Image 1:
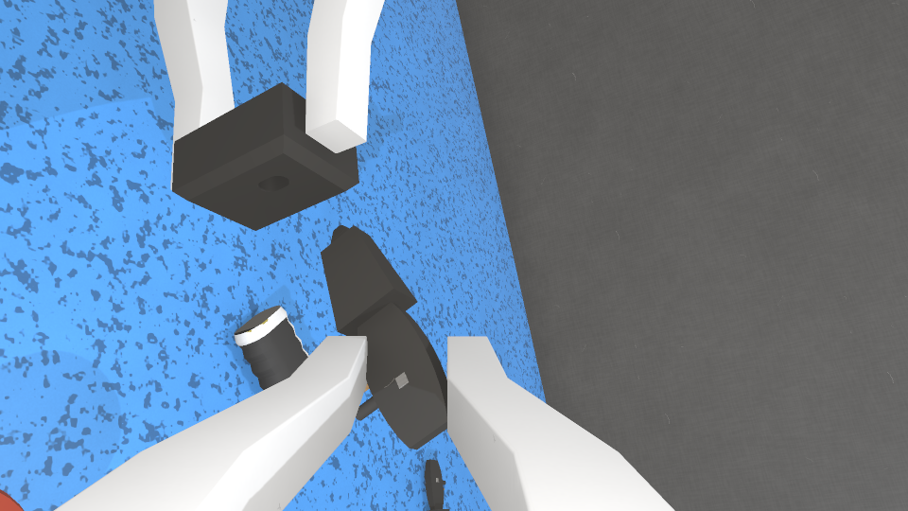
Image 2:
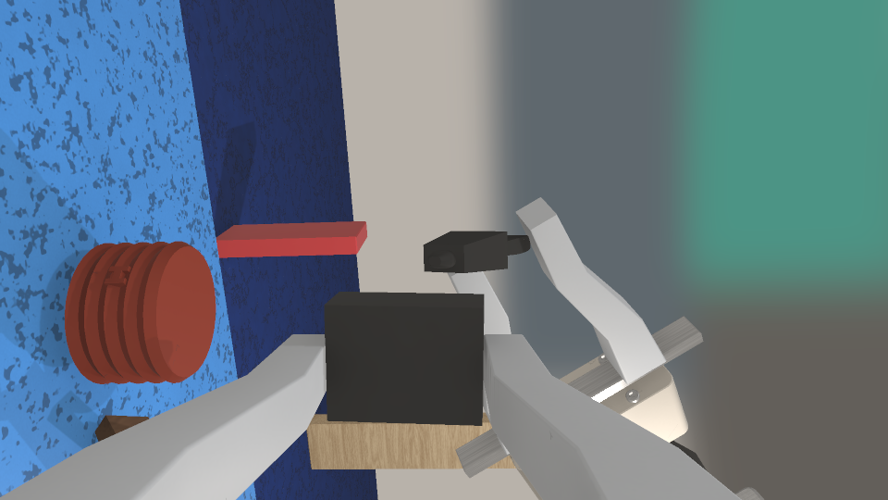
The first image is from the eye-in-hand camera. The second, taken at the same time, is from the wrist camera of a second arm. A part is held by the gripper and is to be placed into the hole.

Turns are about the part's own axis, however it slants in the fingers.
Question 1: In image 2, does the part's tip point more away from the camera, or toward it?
Toward

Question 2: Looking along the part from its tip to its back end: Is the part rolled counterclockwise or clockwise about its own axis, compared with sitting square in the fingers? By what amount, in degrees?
Clockwise, 32.1°

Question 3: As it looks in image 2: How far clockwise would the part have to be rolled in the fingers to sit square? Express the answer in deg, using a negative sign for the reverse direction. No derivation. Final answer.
-32.1
